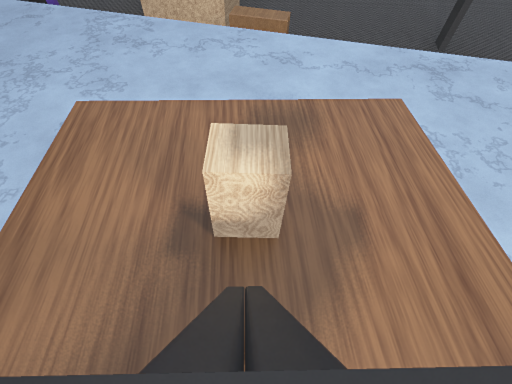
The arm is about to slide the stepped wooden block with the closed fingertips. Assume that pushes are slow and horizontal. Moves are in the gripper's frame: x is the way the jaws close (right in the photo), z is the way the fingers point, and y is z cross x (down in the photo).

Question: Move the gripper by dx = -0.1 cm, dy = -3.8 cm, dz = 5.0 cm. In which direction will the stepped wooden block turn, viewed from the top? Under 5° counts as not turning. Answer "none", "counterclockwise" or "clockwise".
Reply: none

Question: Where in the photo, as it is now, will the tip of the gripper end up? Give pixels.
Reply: [243, 173]
